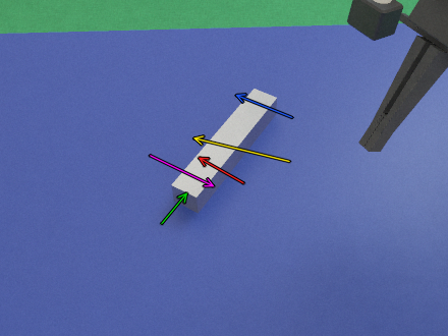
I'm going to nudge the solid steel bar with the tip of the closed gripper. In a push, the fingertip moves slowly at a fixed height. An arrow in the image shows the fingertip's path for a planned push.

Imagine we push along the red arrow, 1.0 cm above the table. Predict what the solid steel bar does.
It slides, and turns clockwise by about 30° (seen from above).
